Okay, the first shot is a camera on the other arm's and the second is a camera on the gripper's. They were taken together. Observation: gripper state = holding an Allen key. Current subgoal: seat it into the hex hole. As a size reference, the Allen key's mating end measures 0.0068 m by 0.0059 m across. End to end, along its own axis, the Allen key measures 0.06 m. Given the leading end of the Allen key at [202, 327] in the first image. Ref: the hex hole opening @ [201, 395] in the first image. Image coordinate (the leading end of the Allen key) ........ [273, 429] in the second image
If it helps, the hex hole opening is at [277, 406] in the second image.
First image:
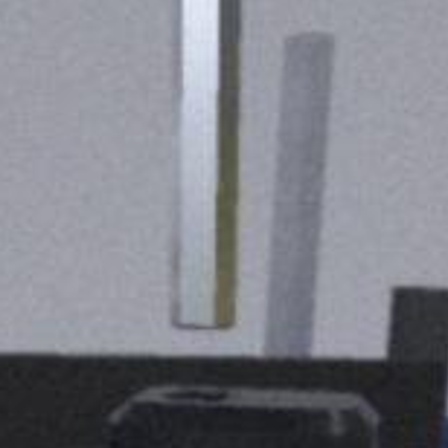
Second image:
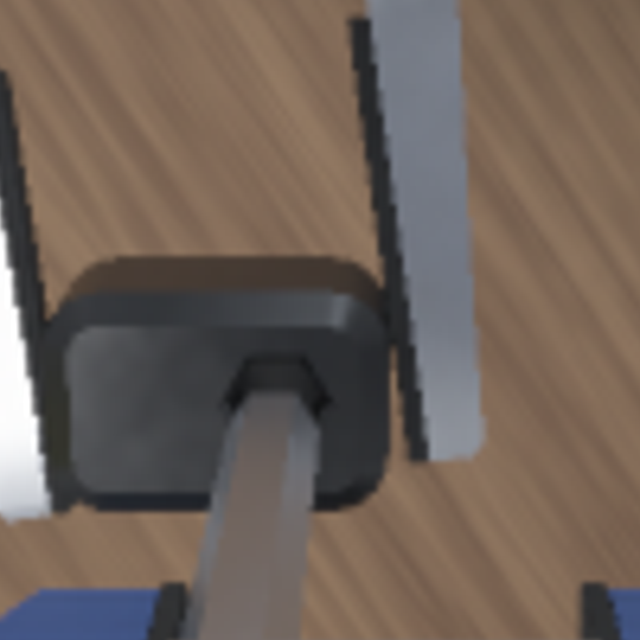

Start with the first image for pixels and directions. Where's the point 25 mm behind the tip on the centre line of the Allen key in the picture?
[205, 73]
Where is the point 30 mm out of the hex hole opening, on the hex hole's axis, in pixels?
[205, 94]
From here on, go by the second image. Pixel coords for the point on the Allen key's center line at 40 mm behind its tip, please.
[245, 604]
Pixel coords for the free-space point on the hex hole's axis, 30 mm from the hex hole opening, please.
[258, 520]
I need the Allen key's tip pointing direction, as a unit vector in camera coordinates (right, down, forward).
[0.00, -0.34, 0.94]
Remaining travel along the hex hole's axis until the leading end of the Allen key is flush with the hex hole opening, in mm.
7 mm
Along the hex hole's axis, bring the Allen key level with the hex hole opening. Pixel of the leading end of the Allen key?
[277, 406]
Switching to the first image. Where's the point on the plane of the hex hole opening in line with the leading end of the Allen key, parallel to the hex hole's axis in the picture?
[201, 395]
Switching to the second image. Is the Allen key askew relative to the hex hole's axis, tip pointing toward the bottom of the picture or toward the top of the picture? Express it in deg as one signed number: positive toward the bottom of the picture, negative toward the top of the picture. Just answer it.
0
